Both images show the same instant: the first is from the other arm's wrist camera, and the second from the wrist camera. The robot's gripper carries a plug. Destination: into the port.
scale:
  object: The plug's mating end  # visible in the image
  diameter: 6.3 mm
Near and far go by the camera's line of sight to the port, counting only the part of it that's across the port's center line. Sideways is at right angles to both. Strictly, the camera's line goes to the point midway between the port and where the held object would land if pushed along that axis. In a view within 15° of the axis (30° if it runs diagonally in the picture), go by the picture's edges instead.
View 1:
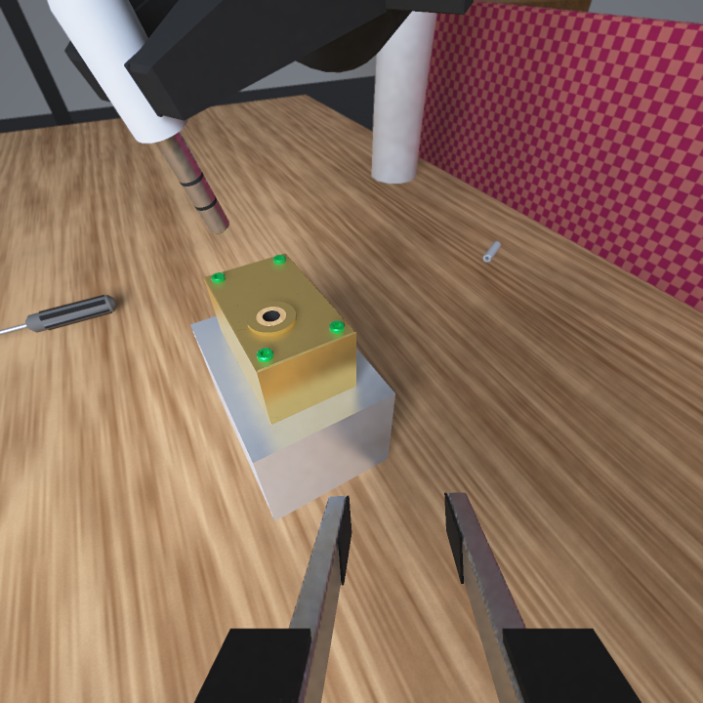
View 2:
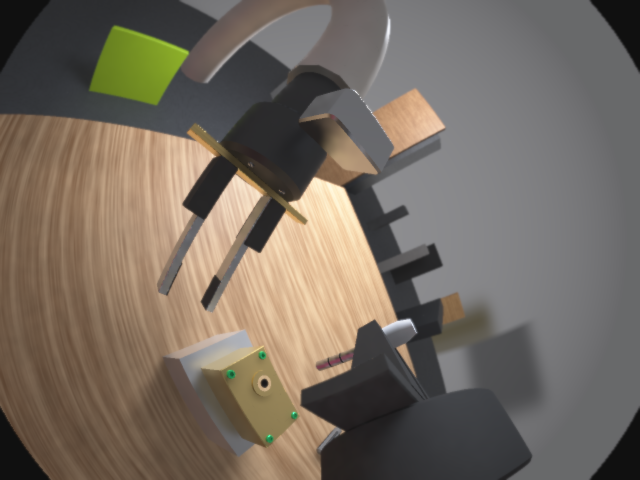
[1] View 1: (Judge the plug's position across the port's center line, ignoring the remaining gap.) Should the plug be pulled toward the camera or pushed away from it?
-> pushed
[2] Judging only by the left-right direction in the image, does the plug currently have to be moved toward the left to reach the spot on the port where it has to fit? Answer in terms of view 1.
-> No
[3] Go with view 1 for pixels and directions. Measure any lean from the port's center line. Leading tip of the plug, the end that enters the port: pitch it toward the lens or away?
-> Toward the lens
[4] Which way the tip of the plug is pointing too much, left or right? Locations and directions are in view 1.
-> It points too much to the right.
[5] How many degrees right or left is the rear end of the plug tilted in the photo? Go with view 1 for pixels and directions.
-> 13° left.
